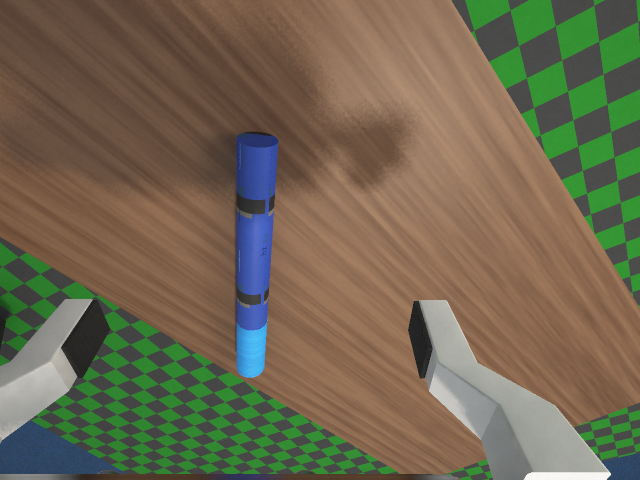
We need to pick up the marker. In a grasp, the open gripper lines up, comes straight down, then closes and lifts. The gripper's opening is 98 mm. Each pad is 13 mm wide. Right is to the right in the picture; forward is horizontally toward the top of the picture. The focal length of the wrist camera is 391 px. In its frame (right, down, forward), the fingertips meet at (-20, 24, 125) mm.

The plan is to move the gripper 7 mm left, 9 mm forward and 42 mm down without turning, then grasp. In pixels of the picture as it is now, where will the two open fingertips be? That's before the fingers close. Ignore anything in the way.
(125, 220) and (375, 221)

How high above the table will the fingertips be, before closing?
24 mm

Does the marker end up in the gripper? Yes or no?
No
